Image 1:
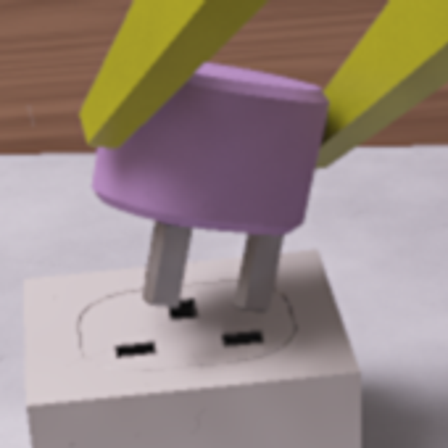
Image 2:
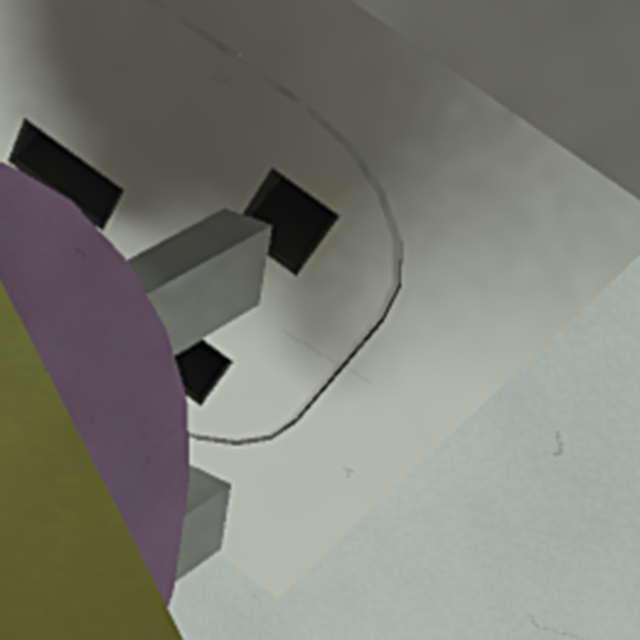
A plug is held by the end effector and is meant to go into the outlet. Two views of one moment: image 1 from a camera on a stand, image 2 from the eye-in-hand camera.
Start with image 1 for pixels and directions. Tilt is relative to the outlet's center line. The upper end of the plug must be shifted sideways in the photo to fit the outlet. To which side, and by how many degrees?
Left, 14°

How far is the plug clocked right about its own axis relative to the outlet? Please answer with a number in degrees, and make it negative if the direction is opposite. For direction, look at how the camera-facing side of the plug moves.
27

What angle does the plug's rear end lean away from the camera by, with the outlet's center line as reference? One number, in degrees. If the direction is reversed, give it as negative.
14

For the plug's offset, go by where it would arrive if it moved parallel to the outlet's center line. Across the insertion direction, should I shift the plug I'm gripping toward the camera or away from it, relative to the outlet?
I should shift it away from the camera.
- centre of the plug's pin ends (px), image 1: (180, 295)
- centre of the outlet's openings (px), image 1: (185, 324)
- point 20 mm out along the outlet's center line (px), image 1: (179, 233)
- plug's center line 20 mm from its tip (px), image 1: (199, 195)
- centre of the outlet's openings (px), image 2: (138, 229)
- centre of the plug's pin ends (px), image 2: (126, 341)
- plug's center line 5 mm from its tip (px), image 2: (87, 364)
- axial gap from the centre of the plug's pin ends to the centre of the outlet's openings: 8.8 mm
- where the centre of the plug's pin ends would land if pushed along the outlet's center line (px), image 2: (185, 271)
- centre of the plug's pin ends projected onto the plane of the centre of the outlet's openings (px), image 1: (183, 335)

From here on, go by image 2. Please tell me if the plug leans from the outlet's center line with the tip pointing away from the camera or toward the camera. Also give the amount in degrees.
away, 14 degrees

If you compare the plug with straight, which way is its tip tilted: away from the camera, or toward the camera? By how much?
Away from the camera, 14 degrees
